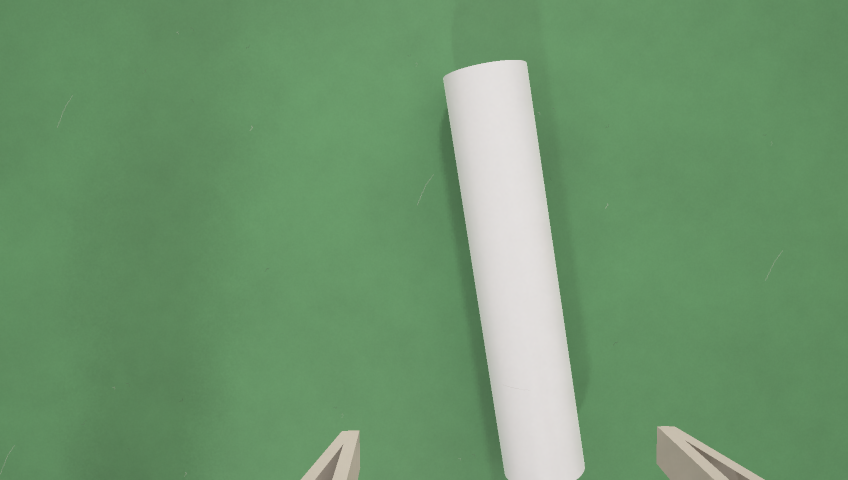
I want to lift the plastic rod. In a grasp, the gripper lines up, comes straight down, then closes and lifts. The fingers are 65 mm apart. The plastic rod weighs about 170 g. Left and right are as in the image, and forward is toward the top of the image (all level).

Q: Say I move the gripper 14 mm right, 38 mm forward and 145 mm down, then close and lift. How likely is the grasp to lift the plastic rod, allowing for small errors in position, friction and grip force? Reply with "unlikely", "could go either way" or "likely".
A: likely

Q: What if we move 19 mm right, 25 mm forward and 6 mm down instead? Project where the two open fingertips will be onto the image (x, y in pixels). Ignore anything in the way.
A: (444, 331) and (732, 327)

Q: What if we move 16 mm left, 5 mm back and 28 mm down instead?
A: (310, 421) and (554, 417)

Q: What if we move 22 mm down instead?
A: (368, 410) and (621, 407)

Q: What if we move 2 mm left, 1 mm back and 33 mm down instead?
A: (363, 401) and (600, 398)

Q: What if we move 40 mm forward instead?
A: (358, 268) and (662, 265)
